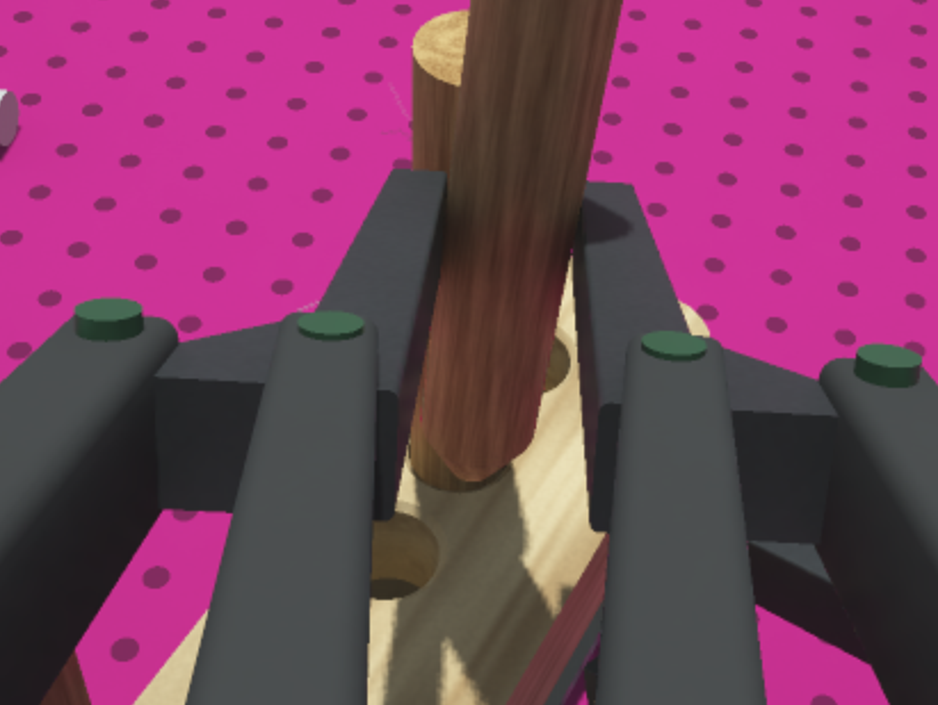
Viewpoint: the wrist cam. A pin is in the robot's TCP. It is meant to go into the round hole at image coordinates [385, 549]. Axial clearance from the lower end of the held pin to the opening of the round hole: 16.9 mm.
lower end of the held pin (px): (471, 465)
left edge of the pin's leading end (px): (450, 464)
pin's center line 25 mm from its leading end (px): (494, 318)
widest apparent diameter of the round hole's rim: 108 px
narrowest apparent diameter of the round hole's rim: 89 px
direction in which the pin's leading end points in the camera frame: [-0.15, 0.70, 0.70]
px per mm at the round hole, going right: 8.0
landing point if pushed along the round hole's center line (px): (466, 546)
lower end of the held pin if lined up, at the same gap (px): (384, 467)
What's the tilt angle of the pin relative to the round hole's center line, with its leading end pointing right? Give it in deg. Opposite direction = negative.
-4
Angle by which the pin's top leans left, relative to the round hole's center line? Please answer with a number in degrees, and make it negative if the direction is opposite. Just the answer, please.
-4
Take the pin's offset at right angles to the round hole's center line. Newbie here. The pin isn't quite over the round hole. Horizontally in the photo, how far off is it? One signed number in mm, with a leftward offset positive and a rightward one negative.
-10.2 mm
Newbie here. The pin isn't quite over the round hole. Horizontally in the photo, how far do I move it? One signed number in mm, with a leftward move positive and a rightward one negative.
+10.2 mm
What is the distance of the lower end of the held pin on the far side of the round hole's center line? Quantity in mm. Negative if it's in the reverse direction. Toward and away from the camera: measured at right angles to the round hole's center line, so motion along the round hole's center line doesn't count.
0.5
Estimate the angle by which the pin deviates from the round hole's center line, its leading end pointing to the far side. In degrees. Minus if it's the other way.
-1
